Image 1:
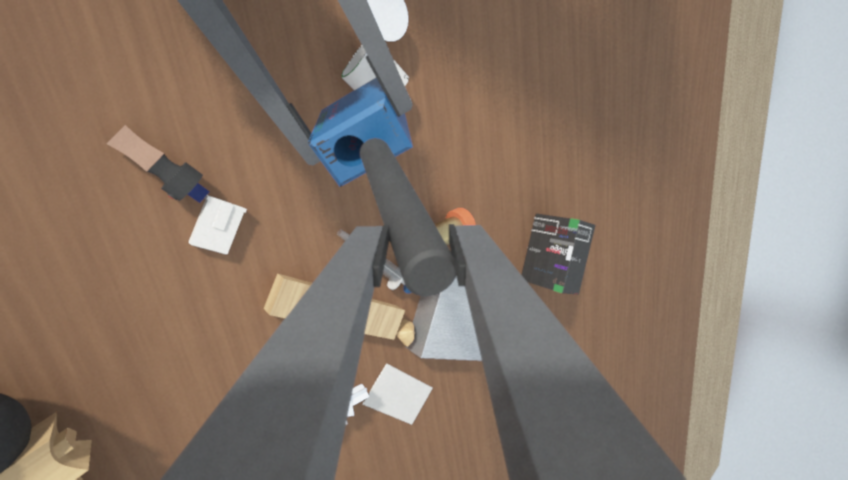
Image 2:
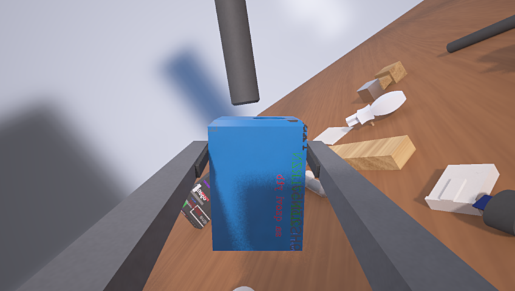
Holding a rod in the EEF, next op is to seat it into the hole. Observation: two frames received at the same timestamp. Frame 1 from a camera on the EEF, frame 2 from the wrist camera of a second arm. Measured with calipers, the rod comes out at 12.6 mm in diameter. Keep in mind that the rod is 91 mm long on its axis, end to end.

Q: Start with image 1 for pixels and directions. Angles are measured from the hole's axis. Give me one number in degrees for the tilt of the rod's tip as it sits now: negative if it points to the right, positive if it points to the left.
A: +8°
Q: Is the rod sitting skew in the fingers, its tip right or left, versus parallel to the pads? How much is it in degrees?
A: left, 13°
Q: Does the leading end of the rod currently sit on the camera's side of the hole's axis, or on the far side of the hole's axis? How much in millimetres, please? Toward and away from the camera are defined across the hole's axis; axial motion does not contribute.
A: camera's side, 2.8 mm
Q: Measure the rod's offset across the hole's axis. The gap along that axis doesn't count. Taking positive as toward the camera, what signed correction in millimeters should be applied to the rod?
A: -2.8 mm
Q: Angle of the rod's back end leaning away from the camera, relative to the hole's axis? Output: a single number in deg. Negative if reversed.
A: -4
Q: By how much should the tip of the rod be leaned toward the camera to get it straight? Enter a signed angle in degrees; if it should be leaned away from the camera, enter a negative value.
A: 4°
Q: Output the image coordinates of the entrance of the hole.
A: (350, 151)
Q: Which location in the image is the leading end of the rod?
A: (374, 152)
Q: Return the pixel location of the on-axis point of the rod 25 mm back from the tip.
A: (384, 173)
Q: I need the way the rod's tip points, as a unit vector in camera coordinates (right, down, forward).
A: [-0.24, -0.49, 0.84]
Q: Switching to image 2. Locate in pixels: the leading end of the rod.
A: (246, 104)
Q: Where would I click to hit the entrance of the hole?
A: (269, 118)
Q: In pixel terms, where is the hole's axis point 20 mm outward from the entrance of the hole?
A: (269, 69)
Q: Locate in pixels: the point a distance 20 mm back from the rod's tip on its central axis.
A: (238, 56)
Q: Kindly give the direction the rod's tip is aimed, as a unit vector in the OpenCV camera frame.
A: [0.15, 0.97, 0.17]
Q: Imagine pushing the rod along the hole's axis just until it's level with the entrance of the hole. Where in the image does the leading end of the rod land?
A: (246, 117)
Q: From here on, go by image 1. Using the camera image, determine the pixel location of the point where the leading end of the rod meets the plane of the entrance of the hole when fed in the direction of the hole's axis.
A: (374, 147)
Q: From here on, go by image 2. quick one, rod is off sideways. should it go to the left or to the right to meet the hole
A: to the right
